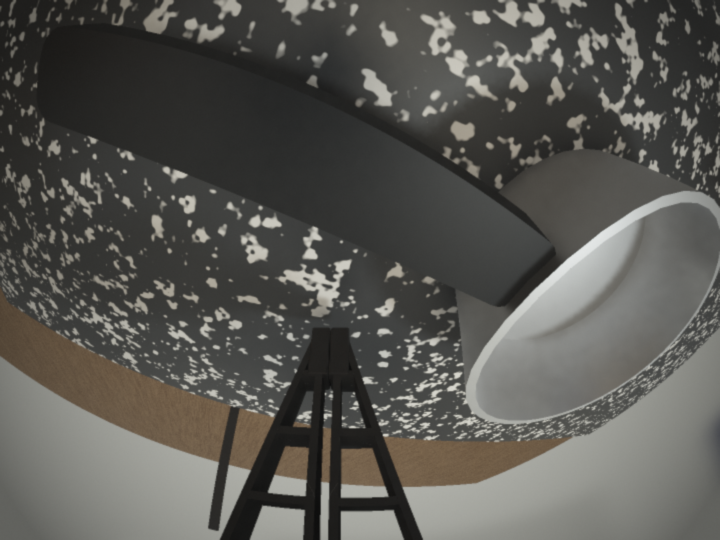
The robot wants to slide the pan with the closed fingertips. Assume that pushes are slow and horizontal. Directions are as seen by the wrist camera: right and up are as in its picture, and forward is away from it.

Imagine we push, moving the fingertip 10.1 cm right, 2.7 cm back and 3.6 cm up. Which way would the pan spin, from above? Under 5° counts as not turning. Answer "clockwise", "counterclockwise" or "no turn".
clockwise

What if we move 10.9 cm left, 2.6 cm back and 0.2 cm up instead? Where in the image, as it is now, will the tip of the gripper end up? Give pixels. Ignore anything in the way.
(97, 326)

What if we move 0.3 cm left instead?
(325, 336)

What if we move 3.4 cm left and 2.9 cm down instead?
(259, 394)
